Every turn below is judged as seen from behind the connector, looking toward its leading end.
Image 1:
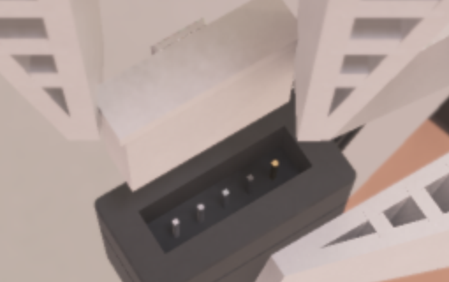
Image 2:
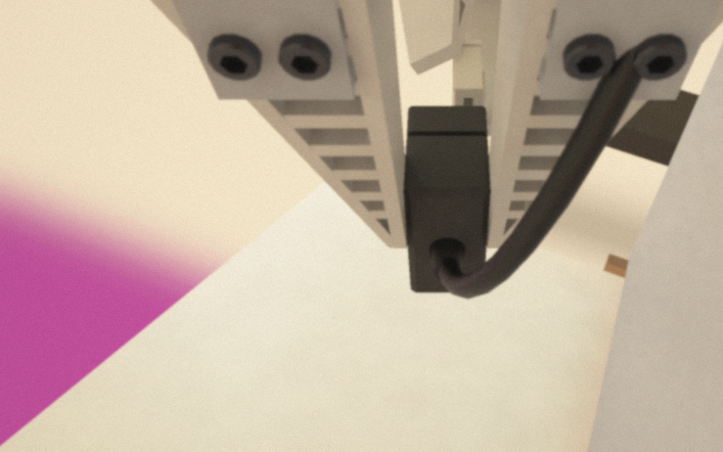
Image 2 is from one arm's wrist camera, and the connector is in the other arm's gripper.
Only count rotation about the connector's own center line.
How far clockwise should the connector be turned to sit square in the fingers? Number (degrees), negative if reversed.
+32

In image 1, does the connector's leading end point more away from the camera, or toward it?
Away

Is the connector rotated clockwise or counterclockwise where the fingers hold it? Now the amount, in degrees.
Counterclockwise, 32°
